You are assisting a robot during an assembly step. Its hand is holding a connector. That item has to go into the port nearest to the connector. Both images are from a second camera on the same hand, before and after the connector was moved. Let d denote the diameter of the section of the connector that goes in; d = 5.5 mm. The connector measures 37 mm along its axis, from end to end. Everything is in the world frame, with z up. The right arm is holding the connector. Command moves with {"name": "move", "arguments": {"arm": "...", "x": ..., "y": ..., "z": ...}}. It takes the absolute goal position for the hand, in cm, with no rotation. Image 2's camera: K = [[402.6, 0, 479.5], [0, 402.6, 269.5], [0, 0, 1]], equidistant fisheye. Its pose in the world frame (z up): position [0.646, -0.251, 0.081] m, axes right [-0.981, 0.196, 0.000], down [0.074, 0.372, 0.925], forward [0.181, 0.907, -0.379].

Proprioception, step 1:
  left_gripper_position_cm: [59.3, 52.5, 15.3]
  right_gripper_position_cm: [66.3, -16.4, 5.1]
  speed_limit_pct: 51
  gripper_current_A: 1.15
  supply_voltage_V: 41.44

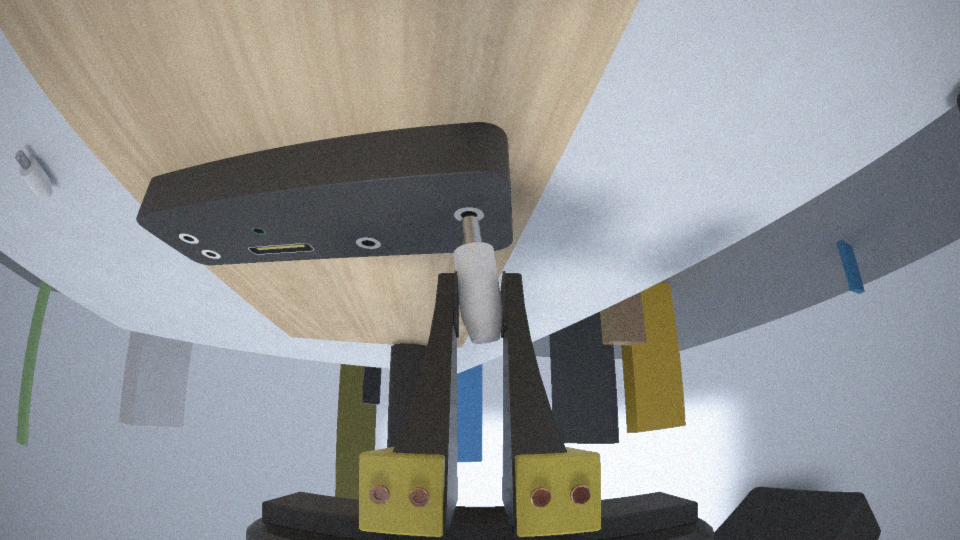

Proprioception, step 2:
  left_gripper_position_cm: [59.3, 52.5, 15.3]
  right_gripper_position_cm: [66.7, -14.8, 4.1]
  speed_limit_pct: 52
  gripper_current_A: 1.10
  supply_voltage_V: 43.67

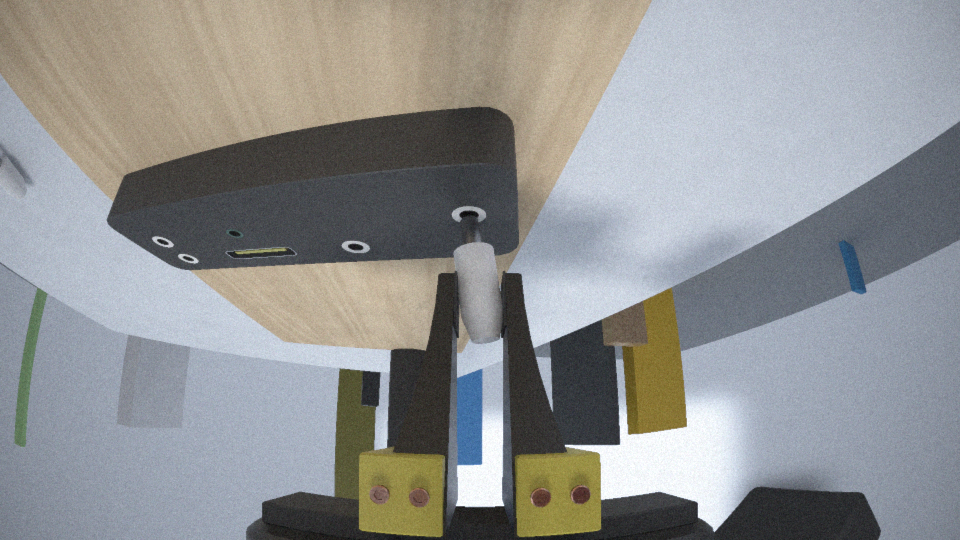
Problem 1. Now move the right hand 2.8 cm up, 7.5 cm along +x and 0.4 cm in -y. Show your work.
Now at [66.7, -14.8, 4.1]
Move by [7.5, -0.4, 2.8]
x: 66.7 + 7.5 = 74.2
y: -14.8 - 0.4 = -15.2
z: 4.1 + 2.8 = 6.9
So: {"name": "move", "arguments": {"arm": "right", "x": 74.2, "y": -15.2, "z": 6.9}}
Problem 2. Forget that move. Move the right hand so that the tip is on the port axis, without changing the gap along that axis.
{"name": "move", "arguments": {"arm": "right", "x": 66.7, "y": -14.8, "z": 4.1}}
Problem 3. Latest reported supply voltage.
43.67 V
